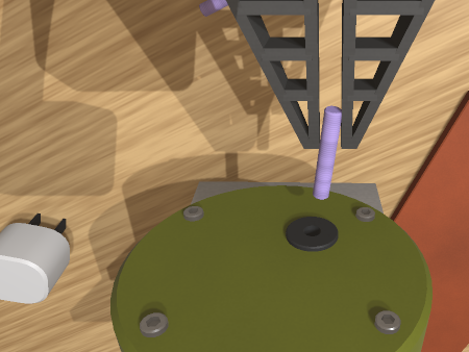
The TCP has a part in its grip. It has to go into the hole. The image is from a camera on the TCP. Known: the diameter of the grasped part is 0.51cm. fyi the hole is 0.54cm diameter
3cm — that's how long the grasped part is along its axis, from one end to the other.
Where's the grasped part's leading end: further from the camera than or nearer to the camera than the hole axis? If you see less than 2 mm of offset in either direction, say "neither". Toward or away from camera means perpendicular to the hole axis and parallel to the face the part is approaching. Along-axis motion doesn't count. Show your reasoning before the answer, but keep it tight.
Leading end at (320, 195), hole at (312, 230)
Gap along the axis ≈ 6.6 mm
Pushed straight in, it lands at (319, 212)
Its miss has a component of 18.7 px further from the camera
Scale that way ≈ 1.87 px/mm
Offset = 18.7 / 1.87 = 10.0 mm
Answer: further

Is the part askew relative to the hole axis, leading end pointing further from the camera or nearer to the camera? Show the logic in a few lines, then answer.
Leading end at (320, 195)
20 mm back along its center line: (329, 140)
If it were straight, that would be at (322, 137)
The difference has a component of 2.2 px nearer to the camera
At about 1.5 px/mm, that's 2.2 / 1.5 = 1.5 mm
Its back end leans asin(1.5 / 20) = 4° that way, so its leading end points further from the camera
Answer: further

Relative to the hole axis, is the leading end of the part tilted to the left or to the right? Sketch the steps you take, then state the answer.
Leading end at (320, 195)
20 mm back along its center line: (329, 140)
If it were straight, that would be at (322, 137)
The difference has a component of 6.4 px to the right
At about 3.47 px/mm, that's 6.4 / 3.47 = 1.8 mm
Its back end leans asin(1.8 / 20) = 5° that way, so its leading end points to the left
Answer: left
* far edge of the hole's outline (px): (312, 225)
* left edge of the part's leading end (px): (312, 194)
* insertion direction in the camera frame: [-0.04, 0.83, 0.56]
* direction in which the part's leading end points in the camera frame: [-0.14, 0.78, 0.61]
